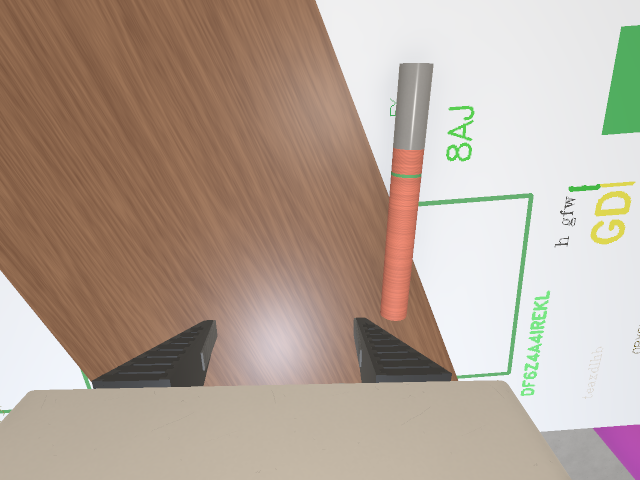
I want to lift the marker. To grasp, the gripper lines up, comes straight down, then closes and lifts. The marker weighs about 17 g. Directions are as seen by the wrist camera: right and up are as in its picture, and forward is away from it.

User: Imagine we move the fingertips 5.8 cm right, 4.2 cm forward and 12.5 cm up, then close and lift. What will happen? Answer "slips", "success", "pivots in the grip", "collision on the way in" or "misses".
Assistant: misses

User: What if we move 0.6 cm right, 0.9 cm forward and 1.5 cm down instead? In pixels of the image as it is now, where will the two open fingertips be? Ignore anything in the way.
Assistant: [236, 362] and [365, 359]

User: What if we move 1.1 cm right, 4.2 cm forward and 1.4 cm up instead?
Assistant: [263, 279] and [369, 277]

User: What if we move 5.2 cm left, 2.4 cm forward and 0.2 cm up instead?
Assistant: [112, 311] and [230, 309]

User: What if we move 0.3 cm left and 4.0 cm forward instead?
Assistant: [232, 308] and [339, 306]

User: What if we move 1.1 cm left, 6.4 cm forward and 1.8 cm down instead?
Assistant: [226, 335] and [322, 333]

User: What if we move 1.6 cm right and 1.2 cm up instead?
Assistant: [260, 297] and [397, 295]

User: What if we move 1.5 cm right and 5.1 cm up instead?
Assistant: [256, 189] and [393, 188]

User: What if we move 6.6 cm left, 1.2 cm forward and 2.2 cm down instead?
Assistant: [60, 375] and [188, 372]
